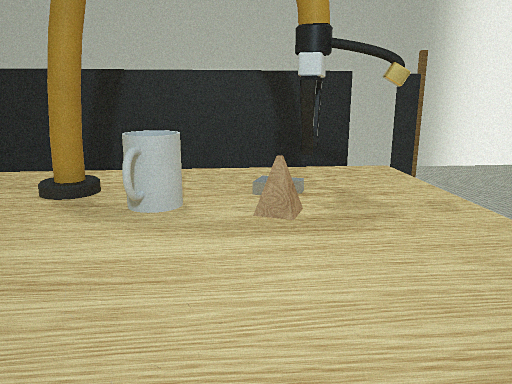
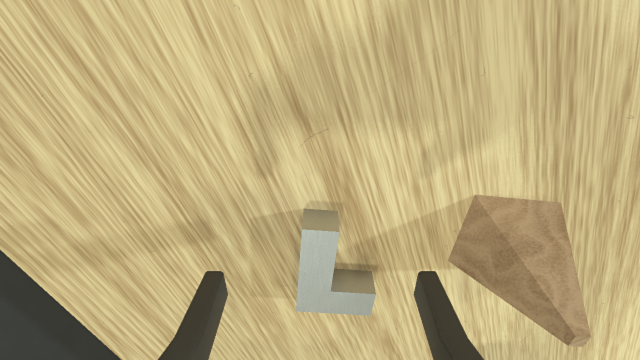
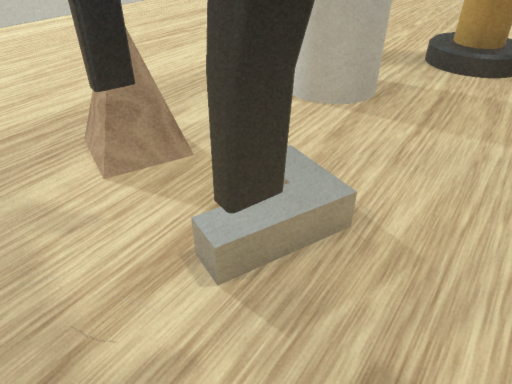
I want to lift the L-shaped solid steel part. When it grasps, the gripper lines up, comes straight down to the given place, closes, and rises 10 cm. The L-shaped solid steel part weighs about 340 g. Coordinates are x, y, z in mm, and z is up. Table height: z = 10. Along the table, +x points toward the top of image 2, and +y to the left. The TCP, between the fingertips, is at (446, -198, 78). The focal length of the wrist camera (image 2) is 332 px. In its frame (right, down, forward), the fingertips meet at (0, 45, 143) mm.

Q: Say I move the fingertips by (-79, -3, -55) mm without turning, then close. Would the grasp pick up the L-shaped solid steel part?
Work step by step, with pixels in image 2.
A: Open fingertips: (265, 302) and (383, 302)
Their height above the table: 13 mm
Way in: clear.
The fingers overlap it by 7 mm from their tips.
Width at the pads: 52 mm
Once gripped, the pads press on it about 5° from head-on.
Weight: about 340 g
Center of mass: (326, 272), 26 mm horizontally from the middle of where it's gripped
The pads can hold that.
Answer: Yes.

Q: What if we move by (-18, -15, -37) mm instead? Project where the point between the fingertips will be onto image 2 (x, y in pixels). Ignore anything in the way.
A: (347, 255)

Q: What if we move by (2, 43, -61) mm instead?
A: (247, 201)
